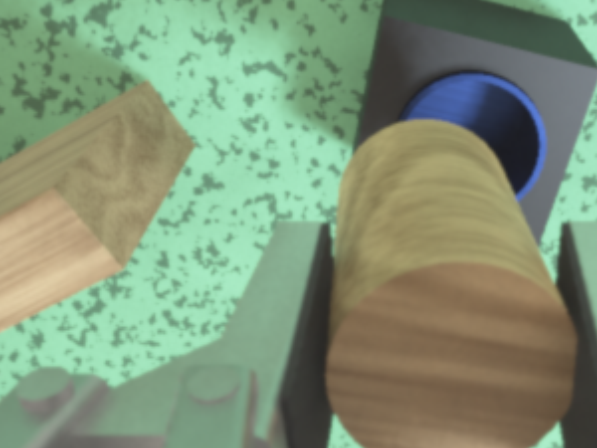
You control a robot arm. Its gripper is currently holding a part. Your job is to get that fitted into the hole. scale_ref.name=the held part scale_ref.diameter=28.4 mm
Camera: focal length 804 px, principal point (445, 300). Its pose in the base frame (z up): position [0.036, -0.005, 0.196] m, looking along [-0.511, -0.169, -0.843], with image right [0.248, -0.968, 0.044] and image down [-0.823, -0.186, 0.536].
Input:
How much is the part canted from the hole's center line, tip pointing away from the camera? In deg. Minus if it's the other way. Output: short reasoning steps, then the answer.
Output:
Tip at (423, 203)
50 mm back along its center line: (453, 370)
If it were straight, that would be at (432, 393)
The difference has a component of 19.8 px towards the camera
At about 6.98 px/mm, that's 19.8 / 6.98 = 2.8 mm
Its back end leans asin(2.8 / 50) = 3° that way, so its tip points away from the camera
=> 3
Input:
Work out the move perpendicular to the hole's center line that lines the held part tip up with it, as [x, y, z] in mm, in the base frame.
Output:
[-1.1, -10.6, 0.0]
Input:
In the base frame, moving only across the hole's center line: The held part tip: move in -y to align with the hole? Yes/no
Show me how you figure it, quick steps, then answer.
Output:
Move right ≈ 9.5 mm, along [0.35, -0.94, 0.00]
Move away from the camera ≈ 4.7 mm, along [-0.94, -0.35, 0.00]
y: 9.5 × -0.94 + 4.7 × -0.35 = -10.6 mm
=> Yes
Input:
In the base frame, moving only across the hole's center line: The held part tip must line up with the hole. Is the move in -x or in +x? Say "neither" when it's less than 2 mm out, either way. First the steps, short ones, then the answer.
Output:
Move right ≈ 9.5 mm, along [0.35, -0.94, 0.00]
Move away from the camera ≈ 4.7 mm, along [-0.94, -0.35, 0.00]
x: 9.5 × 0.35 + 4.7 × -0.94 = -1.1 mm
=> neither
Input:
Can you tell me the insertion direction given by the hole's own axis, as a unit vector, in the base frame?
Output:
[0.00, 0.00, -1.00]
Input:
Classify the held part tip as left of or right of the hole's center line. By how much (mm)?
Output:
Left, 9.5 mm
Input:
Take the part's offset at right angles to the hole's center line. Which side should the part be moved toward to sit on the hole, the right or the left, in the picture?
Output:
right
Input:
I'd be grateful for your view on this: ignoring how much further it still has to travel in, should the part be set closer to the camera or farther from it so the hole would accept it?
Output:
farther
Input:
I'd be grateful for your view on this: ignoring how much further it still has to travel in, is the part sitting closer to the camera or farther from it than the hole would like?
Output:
closer
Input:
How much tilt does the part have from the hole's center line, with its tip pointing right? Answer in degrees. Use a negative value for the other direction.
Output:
-3
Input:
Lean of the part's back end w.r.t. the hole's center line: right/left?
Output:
Right
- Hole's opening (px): (469, 150)
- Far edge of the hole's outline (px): (476, 213)
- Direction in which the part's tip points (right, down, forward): [-0.09, -0.48, 0.87]
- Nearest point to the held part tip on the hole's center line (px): (482, 221)
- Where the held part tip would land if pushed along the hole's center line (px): (420, 134)
